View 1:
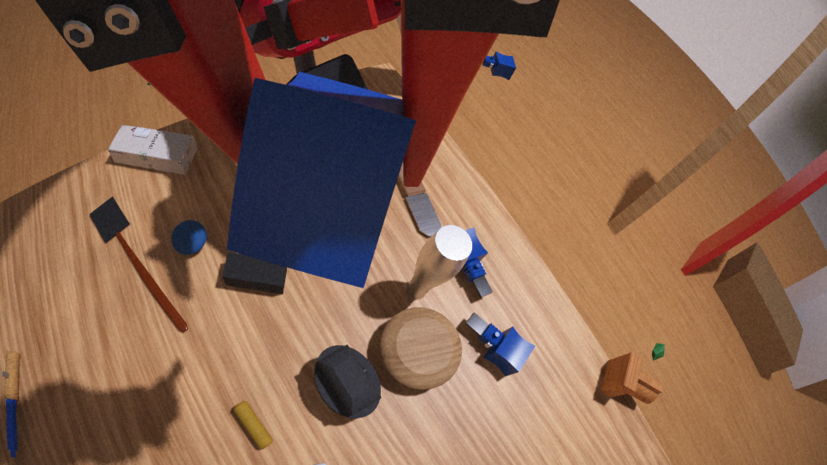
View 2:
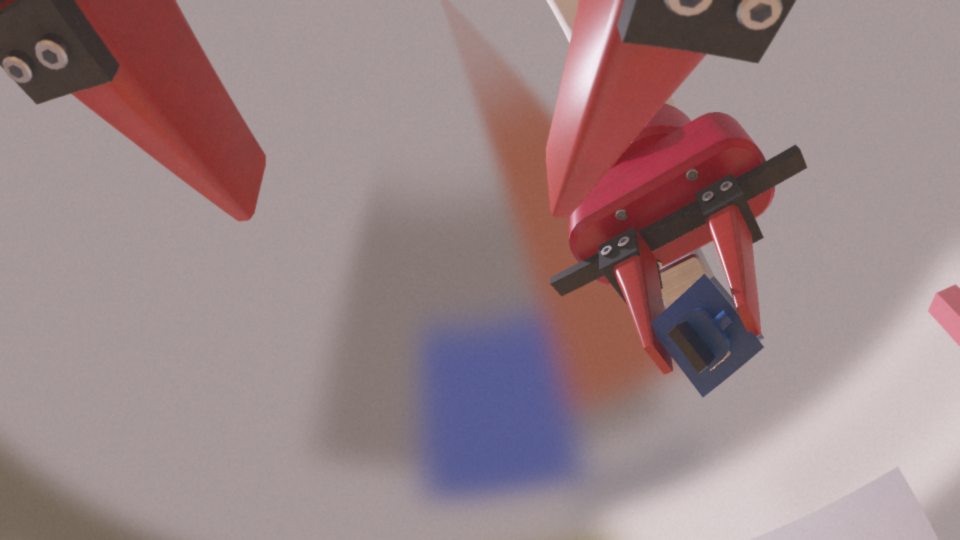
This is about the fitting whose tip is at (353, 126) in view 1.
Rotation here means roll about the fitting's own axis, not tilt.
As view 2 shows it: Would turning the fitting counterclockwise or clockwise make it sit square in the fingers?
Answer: clockwise

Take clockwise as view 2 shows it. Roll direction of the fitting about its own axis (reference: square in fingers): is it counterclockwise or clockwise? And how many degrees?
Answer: 17° counterclockwise

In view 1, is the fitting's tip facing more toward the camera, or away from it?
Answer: away

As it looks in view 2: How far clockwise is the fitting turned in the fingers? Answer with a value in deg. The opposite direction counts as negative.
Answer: -17
